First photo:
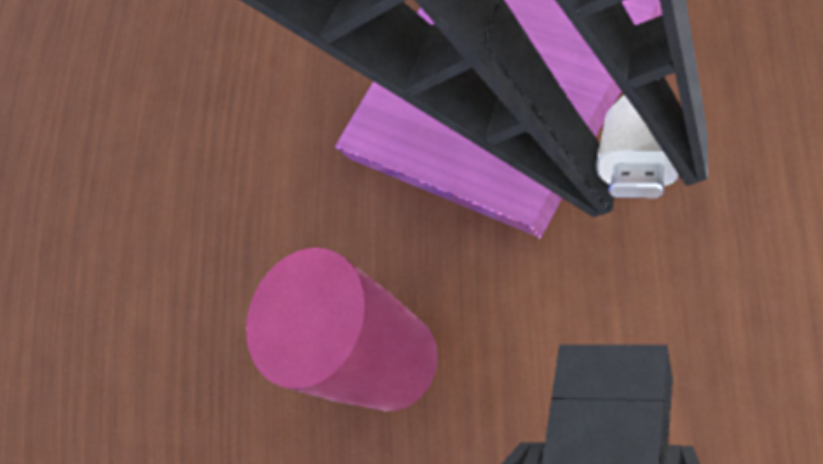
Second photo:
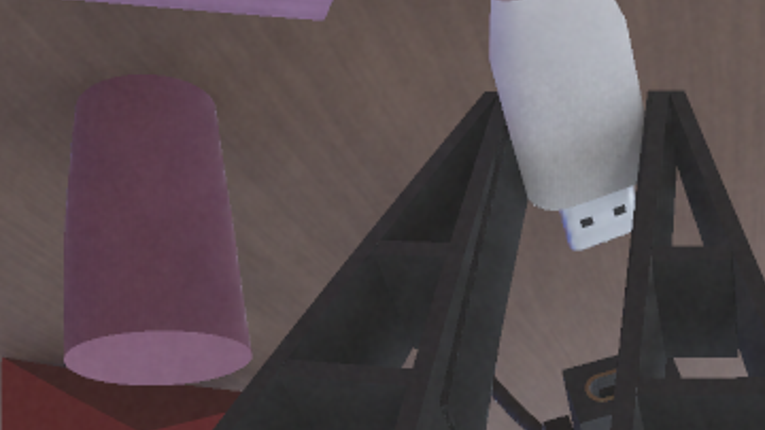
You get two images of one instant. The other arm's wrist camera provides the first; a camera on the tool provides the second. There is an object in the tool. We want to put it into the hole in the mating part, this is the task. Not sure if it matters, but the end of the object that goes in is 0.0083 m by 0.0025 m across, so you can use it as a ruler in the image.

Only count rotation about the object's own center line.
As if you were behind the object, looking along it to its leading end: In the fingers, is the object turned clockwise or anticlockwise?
anticlockwise
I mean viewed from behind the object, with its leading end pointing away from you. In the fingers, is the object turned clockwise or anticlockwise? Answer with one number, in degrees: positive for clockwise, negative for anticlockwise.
-26
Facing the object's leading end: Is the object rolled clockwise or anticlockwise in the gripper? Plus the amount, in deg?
26° clockwise
